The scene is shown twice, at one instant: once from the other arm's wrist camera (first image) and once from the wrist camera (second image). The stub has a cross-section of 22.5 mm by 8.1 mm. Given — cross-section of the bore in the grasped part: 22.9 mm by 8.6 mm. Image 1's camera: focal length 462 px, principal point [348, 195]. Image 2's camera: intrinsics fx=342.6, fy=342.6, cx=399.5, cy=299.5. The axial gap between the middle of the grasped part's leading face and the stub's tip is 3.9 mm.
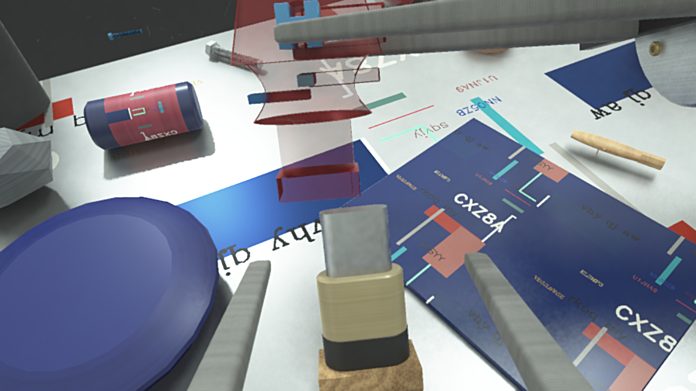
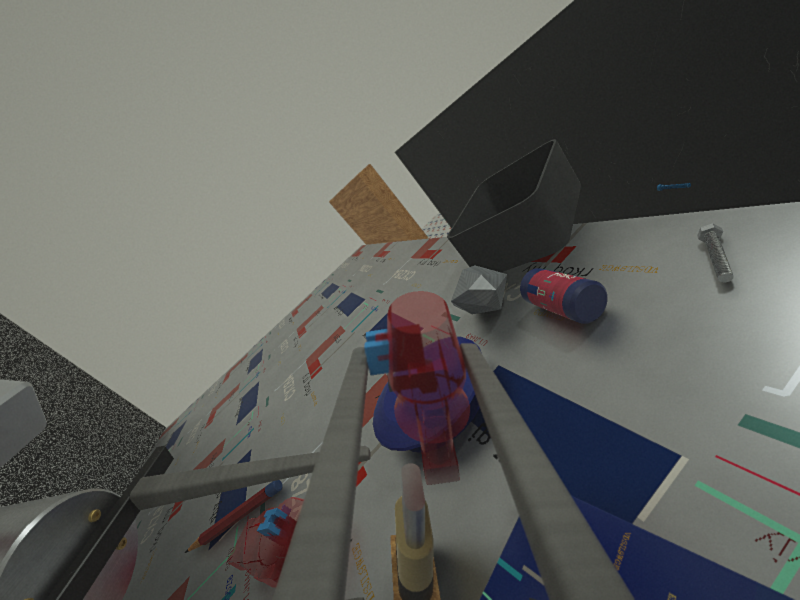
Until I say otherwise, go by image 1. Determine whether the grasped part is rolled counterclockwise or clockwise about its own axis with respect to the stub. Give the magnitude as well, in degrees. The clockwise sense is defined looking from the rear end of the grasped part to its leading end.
Clockwise, 3 degrees
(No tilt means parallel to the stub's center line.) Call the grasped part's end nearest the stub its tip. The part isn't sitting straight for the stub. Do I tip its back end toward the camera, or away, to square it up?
Away
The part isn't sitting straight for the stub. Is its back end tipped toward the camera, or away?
Toward
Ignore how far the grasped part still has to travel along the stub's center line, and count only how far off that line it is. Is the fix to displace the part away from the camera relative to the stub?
No
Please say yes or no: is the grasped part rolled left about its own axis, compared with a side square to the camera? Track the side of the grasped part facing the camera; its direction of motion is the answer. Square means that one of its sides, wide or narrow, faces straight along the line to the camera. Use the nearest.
Yes
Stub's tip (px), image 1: [353, 209]
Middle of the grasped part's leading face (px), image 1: [320, 194]
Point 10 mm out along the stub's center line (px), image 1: [350, 179]
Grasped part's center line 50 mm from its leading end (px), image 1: [305, 47]
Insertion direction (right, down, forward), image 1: [0.10, 0.98, 0.17]
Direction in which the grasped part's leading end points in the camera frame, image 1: [0.08, 0.95, 0.30]
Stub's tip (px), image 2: [412, 485]
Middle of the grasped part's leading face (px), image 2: [438, 455]
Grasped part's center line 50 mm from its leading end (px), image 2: [424, 358]
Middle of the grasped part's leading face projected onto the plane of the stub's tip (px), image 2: [438, 462]
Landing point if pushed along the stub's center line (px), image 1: [321, 205]
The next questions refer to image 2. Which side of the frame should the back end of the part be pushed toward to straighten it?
Right
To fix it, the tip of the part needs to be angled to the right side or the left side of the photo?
It needs to be angled to the left side.
